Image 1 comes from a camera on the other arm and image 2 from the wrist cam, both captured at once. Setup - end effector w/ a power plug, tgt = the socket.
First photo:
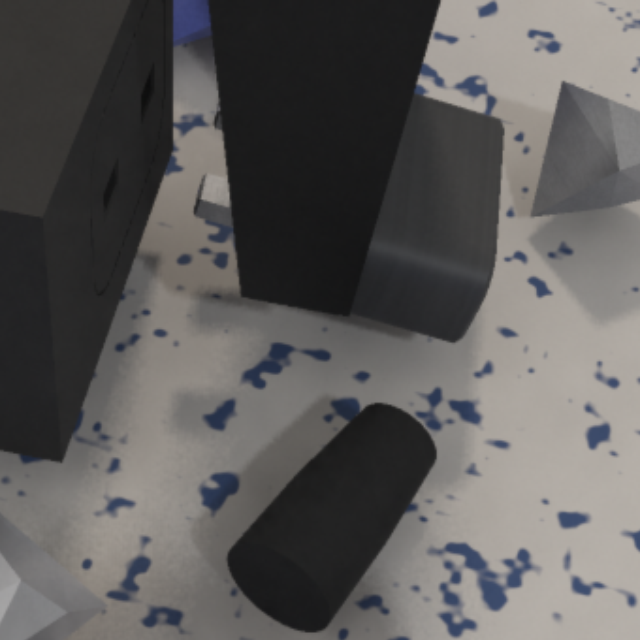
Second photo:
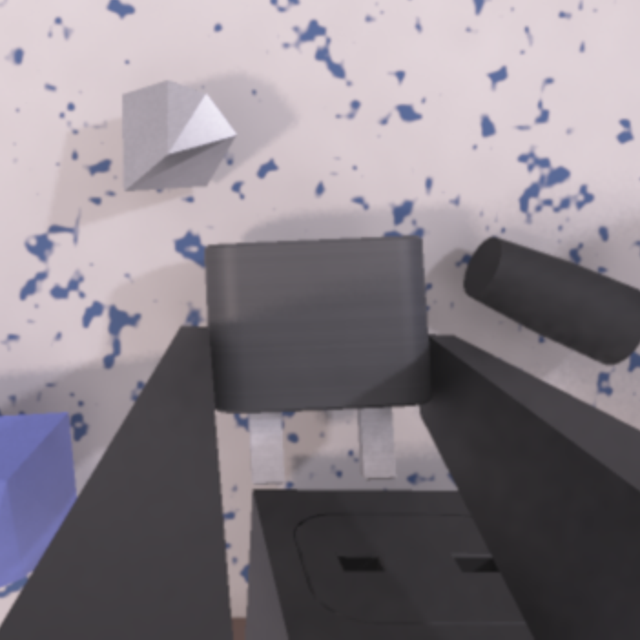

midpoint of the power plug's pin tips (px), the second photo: (323, 480)
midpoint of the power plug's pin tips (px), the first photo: (208, 149)
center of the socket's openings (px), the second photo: (420, 562)
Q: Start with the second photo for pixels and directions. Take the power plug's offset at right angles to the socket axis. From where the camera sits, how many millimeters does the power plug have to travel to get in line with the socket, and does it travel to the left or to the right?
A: 19 mm, to the right
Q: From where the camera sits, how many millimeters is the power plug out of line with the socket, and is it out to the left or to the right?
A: 19 mm, to the left
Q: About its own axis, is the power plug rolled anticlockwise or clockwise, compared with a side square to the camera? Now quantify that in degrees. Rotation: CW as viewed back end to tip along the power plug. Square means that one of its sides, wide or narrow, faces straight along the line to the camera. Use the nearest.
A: anticlockwise, 8°
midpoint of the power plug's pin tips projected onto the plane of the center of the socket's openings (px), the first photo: (155, 140)
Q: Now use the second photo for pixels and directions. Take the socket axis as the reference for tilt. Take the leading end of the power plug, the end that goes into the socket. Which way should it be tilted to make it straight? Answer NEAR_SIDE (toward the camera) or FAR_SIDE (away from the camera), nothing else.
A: FAR_SIDE
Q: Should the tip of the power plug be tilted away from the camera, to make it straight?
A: Yes
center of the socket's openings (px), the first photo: (129, 140)
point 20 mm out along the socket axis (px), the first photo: (256, 162)
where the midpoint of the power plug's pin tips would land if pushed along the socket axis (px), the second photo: (320, 522)
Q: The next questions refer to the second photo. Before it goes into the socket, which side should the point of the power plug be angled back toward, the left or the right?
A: It should be angled back toward the left.
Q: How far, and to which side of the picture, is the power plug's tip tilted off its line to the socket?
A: 7° to the right
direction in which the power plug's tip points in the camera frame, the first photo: [-0.96, -0.27, -0.10]
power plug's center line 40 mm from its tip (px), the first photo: (436, 217)
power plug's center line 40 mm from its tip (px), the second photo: (312, 278)
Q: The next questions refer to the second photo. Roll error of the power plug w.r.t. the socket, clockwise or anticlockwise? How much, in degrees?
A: clockwise, 3°
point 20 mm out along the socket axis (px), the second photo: (428, 460)
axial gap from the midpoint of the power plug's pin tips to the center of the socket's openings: 9 mm
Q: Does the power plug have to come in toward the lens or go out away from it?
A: in
